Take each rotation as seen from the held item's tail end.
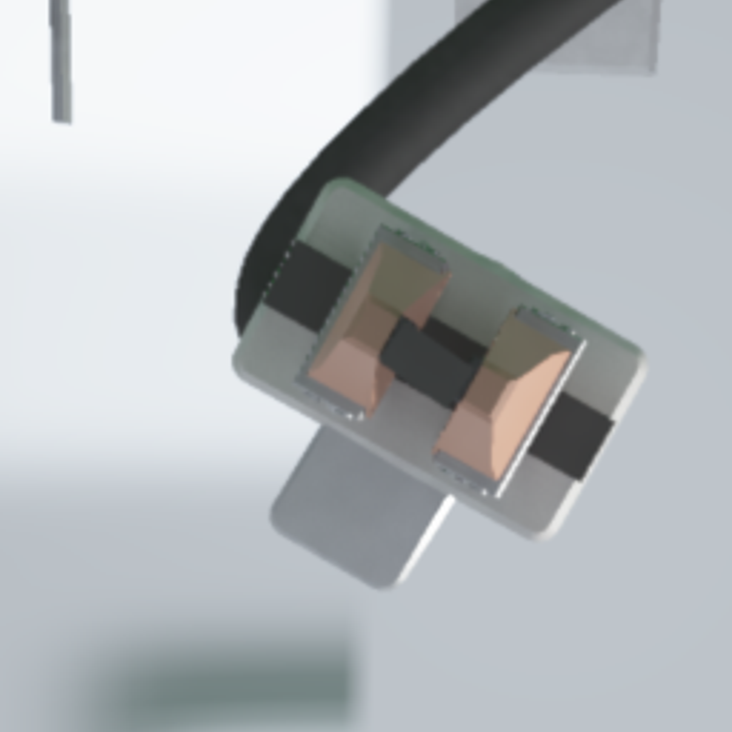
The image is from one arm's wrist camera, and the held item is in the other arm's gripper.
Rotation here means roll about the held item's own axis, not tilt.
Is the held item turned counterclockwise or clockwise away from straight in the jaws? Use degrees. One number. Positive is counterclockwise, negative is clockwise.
5.5
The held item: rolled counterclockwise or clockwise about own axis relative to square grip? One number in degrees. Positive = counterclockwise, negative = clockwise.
5.5
